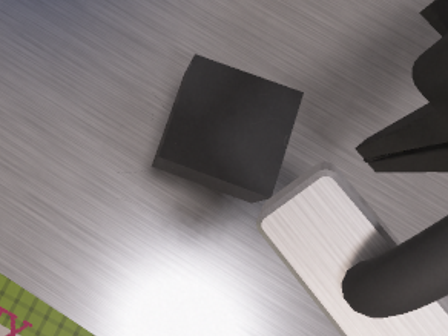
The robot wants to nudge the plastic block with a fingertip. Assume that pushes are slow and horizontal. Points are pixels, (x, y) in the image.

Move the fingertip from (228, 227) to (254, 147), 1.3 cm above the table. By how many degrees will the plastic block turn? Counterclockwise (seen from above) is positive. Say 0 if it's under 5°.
36
